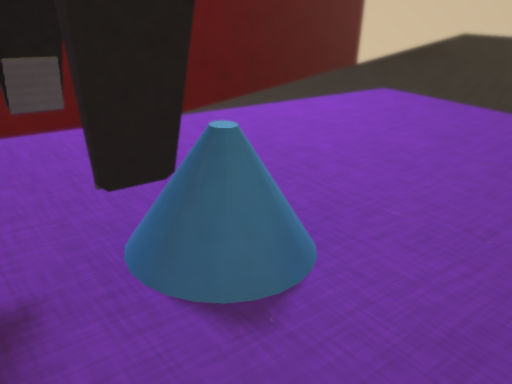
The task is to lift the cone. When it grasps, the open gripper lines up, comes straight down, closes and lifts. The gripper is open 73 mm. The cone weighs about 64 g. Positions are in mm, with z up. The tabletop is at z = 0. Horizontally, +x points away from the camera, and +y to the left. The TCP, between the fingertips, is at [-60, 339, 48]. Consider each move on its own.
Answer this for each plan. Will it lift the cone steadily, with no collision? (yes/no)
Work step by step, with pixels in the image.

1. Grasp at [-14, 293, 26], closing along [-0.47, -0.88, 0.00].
Open fingertips: [167, 147] and [332, 184]
Their height above the table: 26 mm
Way in: clear.
The fingers overlap it by 12 mm from their tips.
They meet a corner or a slope.
That's too steep for friction to hold.
Answer: no

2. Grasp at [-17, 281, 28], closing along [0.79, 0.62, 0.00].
Open fingertips: [220, 140] and [346, 197]
Their height above the table: 28 mm
Way in: clear.
The fingers overlap it by 3 mm from their tips.
They meet a corner or a slope.
That's too steep for friction to hold.
Answer: no
